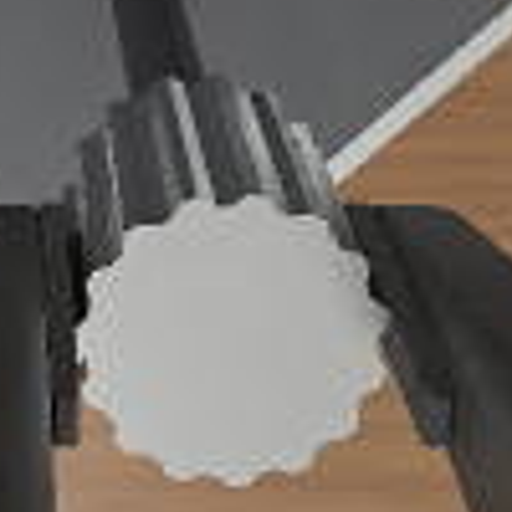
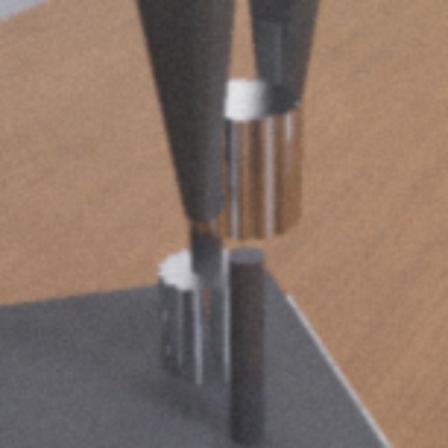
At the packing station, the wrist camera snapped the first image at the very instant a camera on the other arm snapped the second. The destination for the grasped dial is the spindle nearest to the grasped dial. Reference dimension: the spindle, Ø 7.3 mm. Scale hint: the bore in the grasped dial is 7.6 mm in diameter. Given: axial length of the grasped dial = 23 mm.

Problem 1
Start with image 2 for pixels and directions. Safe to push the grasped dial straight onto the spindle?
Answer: Yes. It's lined up and straight, so push it straight on.
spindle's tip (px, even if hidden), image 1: [186, 160]
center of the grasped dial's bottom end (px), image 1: [196, 200]
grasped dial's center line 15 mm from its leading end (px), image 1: [217, 286]
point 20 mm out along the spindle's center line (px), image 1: [212, 267]
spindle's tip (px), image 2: [246, 255]
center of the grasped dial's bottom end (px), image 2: [245, 216]
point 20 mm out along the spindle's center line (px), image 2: [245, 157]
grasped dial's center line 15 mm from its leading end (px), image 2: [245, 142]
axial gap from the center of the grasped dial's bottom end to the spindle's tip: 8 mm
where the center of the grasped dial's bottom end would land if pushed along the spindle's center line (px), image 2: [246, 255]
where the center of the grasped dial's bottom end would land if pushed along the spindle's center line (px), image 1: [186, 160]
